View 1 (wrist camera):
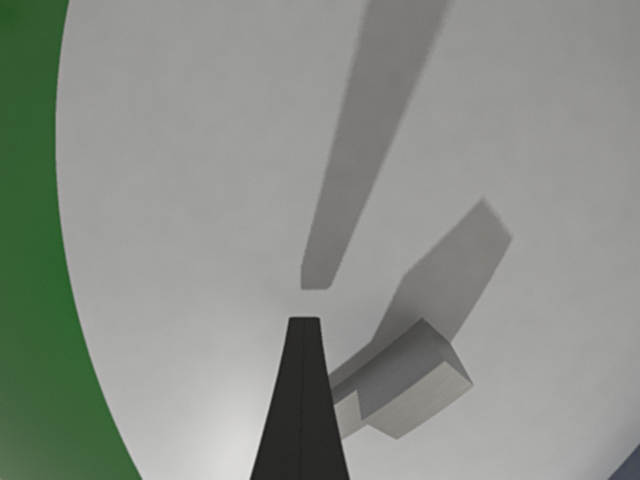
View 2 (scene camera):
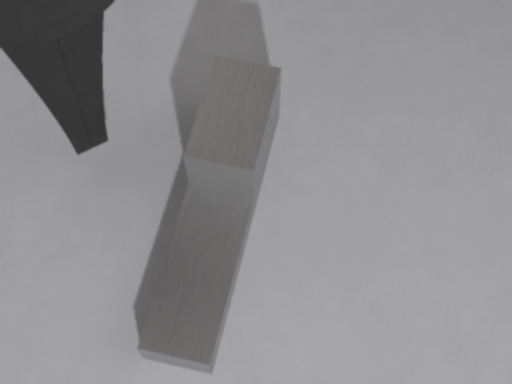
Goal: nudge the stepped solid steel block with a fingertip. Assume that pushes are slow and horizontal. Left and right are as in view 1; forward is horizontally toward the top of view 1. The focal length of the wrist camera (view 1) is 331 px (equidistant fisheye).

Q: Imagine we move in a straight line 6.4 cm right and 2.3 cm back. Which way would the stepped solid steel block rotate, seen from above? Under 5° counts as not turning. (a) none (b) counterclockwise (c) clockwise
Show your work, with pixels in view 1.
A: The push goes from [304, 322] to [429, 353].
In view 1, it goes mostly right.
The center of mass is at [378, 397]. Projected to the push's height, it's at [377, 391].
The push's line passes above the center of mass.
Pushing right, above the center of mass, turns it clockwise.
Answer: c
